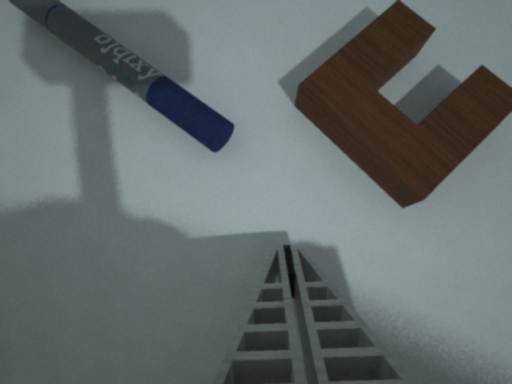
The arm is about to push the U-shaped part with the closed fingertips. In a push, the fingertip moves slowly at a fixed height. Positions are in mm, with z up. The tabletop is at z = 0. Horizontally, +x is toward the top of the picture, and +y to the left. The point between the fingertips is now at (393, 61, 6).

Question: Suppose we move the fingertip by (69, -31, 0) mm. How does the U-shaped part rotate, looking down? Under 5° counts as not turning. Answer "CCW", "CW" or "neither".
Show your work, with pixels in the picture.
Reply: The push goes from (286, 256) to (348, 108).
In the picture, it goes mostly up.
The center of mass is at (395, 107). Projected to the push's height, it's at (392, 110).
The push's line passes left of the center of mass.
Pushing up, left of the center of mass, turns it clockwise.
Answer: CW
